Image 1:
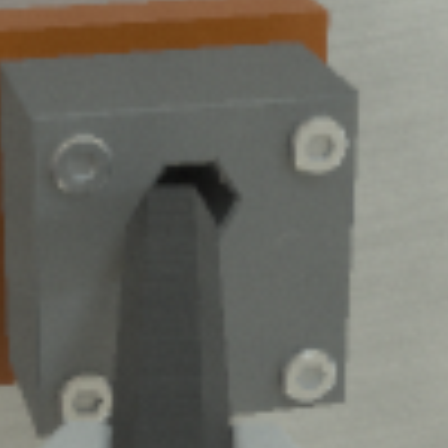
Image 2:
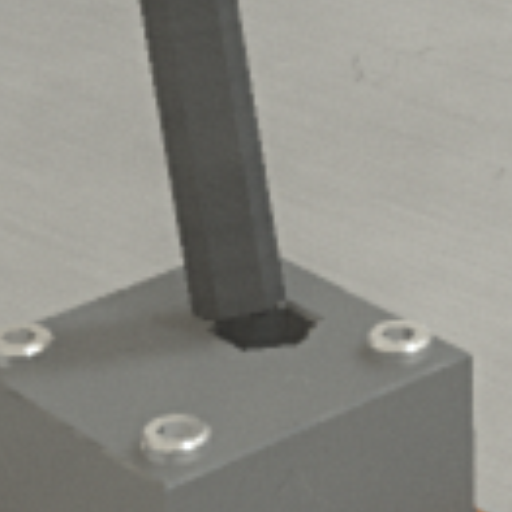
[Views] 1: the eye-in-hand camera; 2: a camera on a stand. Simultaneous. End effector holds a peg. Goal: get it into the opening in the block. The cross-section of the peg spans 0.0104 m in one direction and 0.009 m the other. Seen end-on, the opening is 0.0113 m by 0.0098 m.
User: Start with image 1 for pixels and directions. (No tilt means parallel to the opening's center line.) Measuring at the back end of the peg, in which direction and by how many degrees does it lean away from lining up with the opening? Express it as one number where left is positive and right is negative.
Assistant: +14°

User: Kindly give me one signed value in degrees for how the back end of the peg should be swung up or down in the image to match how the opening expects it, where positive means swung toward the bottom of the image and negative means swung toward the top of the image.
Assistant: +3°

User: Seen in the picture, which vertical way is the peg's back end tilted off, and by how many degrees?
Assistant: Up, 3°

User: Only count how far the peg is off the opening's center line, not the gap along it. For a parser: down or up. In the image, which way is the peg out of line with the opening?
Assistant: down

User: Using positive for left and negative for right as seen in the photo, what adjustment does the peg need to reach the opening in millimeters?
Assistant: -3 mm

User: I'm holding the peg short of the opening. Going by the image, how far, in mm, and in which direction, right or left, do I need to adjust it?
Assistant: 3 mm, right
